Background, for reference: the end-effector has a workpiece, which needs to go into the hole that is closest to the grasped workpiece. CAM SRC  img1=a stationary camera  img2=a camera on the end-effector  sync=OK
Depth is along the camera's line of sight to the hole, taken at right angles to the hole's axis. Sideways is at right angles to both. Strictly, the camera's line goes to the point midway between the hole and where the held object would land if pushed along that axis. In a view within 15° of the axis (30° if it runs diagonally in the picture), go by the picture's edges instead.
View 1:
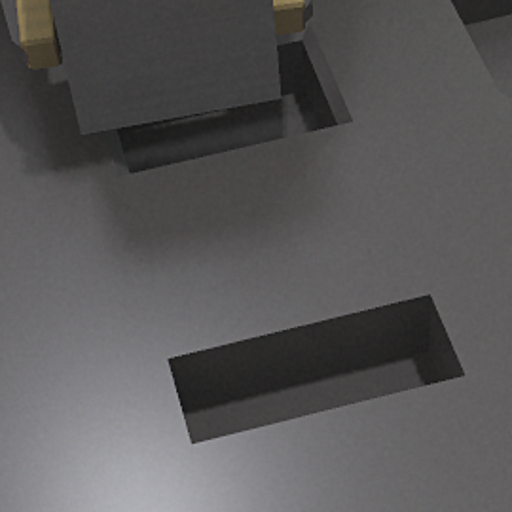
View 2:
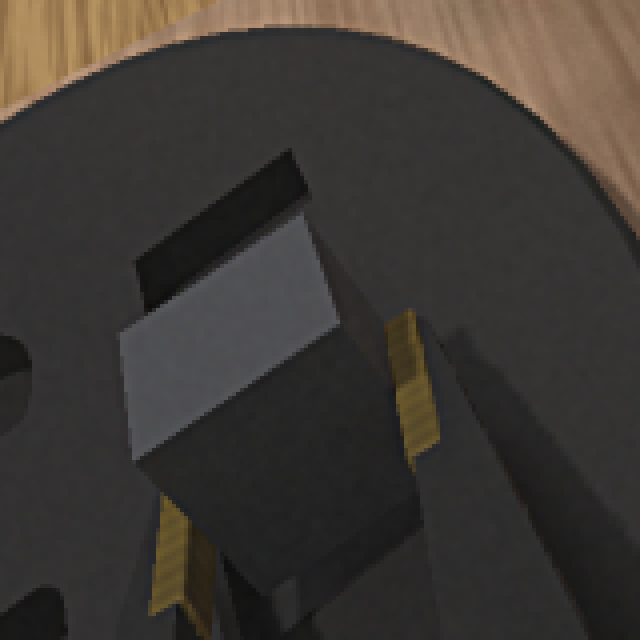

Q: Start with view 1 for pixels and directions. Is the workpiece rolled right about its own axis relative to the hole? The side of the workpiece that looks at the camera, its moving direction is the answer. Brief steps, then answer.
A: Across its leading end, its midline runs from (74, 93) to (270, 58)
Matched to the hole, that would run from (75, 97) to (268, 53)
So it's rolled about 4° left
So: No
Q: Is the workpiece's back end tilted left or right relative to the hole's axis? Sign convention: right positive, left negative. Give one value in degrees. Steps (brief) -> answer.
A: Leading end at (172, 75)
10 mm back along its center line: (163, 20)
If it were straight, that would be at (163, 20)
The difference has a component of 0.0 px left
At about 6.96 px/mm, that's 0.0 / 6.96 = 0.0 mm
Its back end leans asin(0.0 / 10) = 0° that way
So: 0
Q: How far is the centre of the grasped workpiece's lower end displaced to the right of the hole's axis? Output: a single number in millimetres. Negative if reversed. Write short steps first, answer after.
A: Leading end at (172, 75), hole at (217, 95)
Gap along the axis ≈ 4.7 mm
Pushed straight in, it lands at (176, 100)
Its miss has a component of 41.2 px left
Scale that way ≈ 6.59 px/mm
Offset = 41.2 / 6.59 = 6.3 mm
So: -6.3
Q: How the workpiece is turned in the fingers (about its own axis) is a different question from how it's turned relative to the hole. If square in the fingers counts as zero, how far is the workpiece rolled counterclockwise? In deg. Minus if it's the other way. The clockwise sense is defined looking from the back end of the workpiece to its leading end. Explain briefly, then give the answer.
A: Across its leading end, its midline runs from (74, 93) to (270, 58)
Square in the fingers, that would run from (74, 89) to (270, 61)
So it's rolled about 3° counterclockwise
So: 3
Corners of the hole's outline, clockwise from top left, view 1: (101, 75), (301, 30), (337, 116), (128, 165)
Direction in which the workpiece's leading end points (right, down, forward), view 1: [0.07, 0.57, 0.82]
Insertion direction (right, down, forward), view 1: [0.07, 0.57, 0.82]
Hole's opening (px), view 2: (315, 503)
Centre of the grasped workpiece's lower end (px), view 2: (338, 465)
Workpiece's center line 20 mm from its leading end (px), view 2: (272, 387)
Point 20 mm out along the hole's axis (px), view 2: (248, 427)
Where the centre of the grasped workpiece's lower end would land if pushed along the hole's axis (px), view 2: (353, 483)
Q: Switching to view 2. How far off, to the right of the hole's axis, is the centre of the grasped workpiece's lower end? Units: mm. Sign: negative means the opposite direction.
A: 5.5
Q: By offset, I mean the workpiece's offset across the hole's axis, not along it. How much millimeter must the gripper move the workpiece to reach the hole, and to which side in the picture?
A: 5.5 mm to the left
